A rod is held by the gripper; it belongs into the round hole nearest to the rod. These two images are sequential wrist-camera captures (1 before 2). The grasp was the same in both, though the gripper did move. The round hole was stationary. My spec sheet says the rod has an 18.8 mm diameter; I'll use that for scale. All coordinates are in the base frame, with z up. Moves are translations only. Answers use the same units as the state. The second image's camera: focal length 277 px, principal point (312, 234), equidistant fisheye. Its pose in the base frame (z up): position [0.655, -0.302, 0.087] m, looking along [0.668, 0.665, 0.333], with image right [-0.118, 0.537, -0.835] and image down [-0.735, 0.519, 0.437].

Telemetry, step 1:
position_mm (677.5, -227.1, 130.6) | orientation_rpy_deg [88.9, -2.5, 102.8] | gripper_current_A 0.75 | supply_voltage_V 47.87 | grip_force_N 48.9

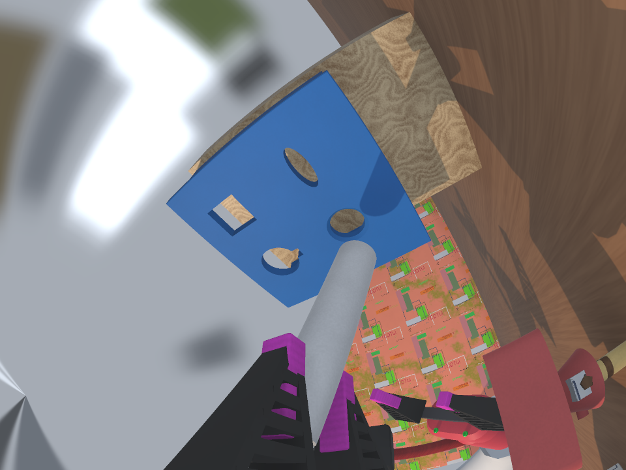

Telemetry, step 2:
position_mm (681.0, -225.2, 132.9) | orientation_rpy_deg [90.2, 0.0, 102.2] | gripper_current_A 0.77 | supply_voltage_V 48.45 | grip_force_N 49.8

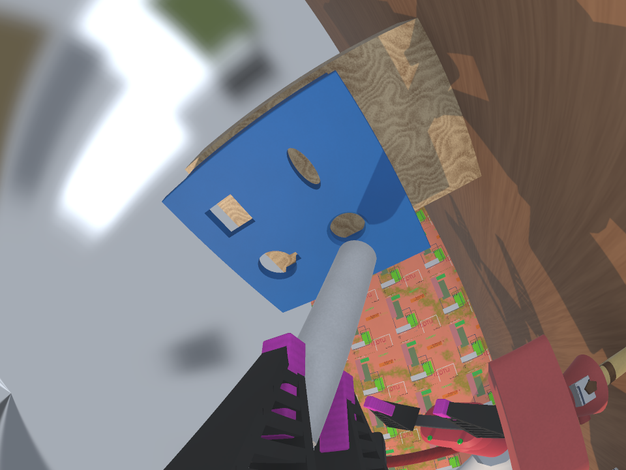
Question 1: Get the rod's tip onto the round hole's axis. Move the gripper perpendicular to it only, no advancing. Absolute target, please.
(681.0, -225.2, 135.0)
